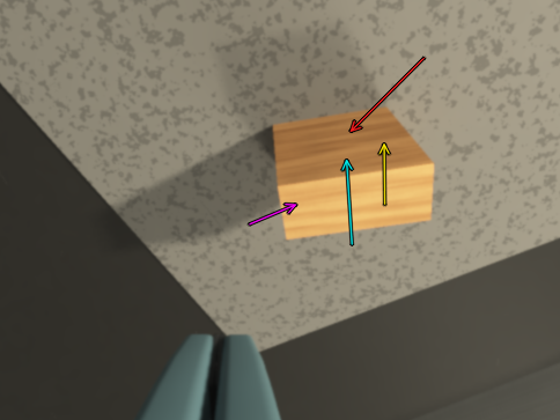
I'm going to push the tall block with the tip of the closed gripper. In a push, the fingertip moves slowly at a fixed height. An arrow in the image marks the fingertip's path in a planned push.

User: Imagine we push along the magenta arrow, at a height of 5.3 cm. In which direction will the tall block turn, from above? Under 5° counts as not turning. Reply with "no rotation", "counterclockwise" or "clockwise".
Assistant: no rotation
